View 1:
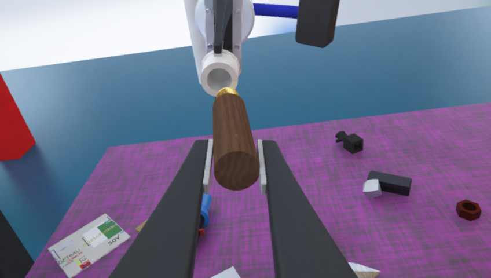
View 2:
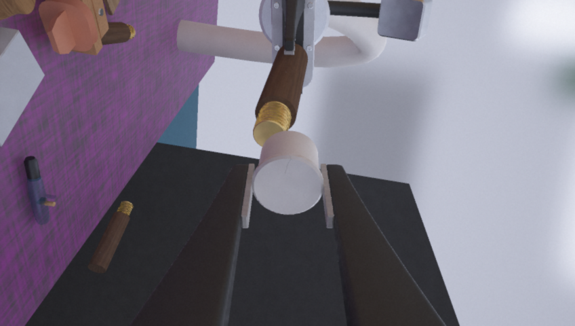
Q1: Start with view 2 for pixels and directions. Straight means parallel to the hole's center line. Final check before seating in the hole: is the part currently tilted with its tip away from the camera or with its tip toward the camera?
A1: It is tilted with its tip 4° away from the camera.
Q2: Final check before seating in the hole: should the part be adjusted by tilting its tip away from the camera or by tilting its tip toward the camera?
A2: It should be adjusted by tilting its tip 4° toward the camera.
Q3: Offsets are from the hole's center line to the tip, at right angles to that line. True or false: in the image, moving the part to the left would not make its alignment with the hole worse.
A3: False
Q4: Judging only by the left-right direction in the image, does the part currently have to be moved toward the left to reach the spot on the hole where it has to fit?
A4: No
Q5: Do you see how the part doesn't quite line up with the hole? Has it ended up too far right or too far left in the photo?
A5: It's ended up too far left.
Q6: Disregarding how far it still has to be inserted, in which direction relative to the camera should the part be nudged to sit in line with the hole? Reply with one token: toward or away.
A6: away
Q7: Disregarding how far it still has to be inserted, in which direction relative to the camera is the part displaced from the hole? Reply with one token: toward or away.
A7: toward
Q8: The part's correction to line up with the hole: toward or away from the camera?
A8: Away
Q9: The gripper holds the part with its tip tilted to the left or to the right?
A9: The tip is tilted to the left.
